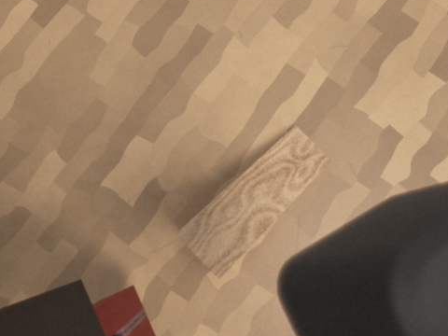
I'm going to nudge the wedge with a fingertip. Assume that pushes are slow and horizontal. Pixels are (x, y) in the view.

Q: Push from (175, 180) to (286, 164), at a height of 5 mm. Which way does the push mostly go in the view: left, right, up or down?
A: right

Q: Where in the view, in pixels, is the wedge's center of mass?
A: (244, 211)

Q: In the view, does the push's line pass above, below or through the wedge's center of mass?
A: Above it

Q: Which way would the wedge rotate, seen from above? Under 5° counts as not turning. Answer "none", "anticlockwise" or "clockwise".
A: clockwise
